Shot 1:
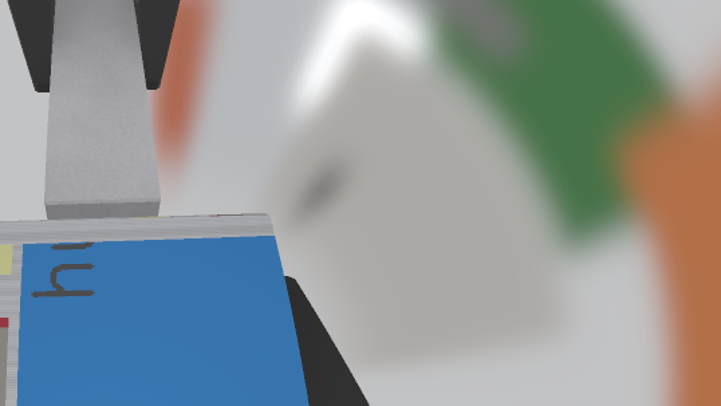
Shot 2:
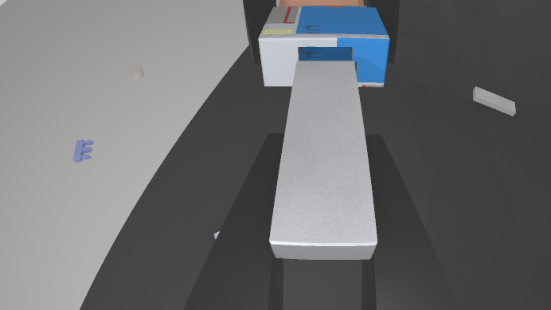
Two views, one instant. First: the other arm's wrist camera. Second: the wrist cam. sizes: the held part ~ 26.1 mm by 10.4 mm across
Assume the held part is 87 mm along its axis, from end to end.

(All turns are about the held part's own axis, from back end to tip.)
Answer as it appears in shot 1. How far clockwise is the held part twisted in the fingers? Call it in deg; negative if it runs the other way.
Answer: 0
